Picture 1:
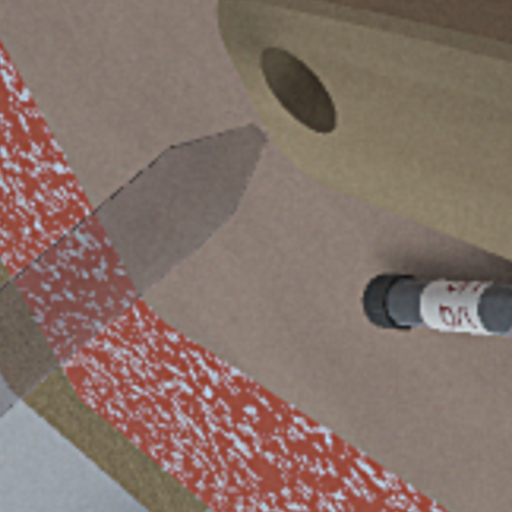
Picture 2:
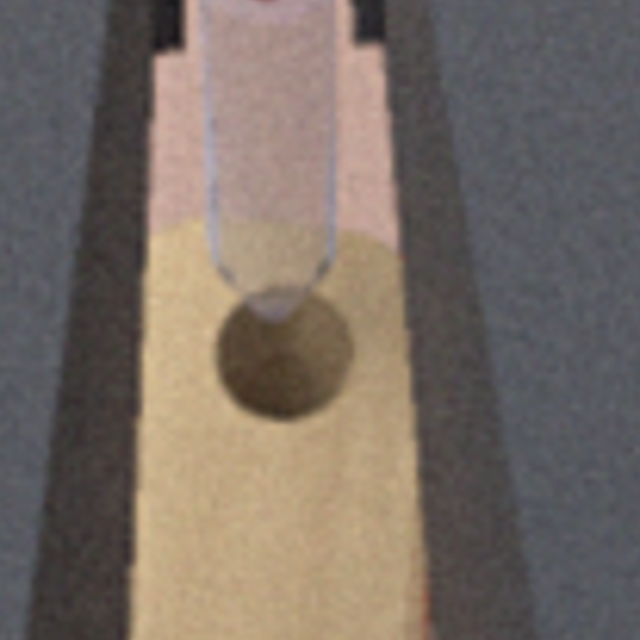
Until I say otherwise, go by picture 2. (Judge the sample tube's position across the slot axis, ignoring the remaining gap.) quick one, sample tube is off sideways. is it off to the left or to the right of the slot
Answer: to the left
